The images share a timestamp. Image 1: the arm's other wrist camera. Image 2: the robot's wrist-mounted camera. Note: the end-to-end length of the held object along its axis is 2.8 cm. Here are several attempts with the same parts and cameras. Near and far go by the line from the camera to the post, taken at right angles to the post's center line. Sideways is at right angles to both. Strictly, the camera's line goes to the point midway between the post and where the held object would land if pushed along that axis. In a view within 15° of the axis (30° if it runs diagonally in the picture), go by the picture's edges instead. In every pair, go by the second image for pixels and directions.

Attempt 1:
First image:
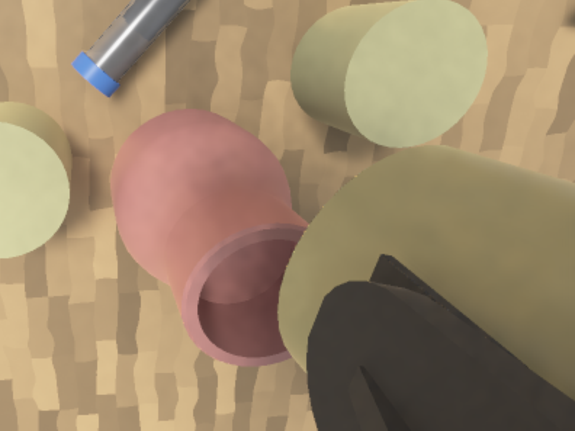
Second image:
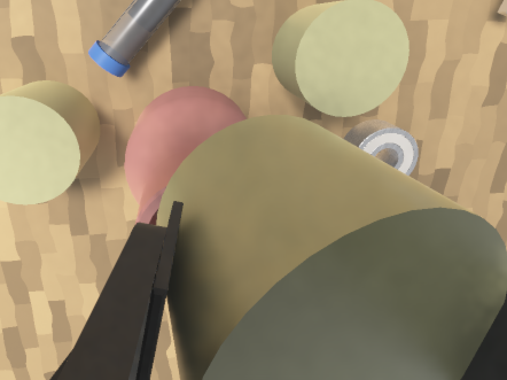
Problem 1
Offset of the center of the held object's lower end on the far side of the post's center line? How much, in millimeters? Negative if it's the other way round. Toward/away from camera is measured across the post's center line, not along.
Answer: -15.6

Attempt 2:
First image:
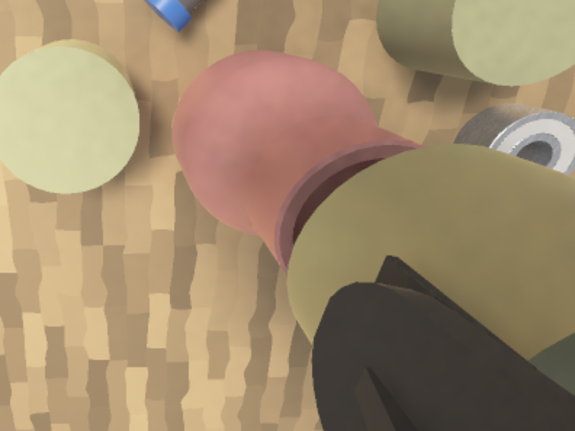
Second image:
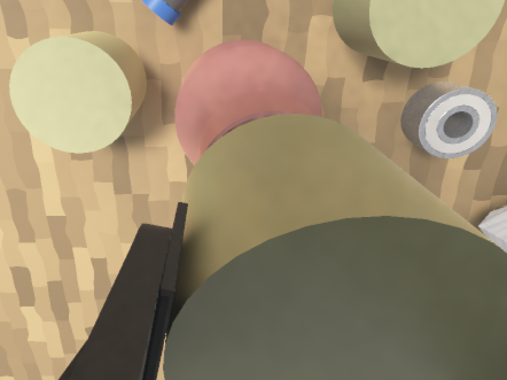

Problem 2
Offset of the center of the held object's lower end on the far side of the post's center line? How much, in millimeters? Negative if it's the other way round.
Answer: -0.4
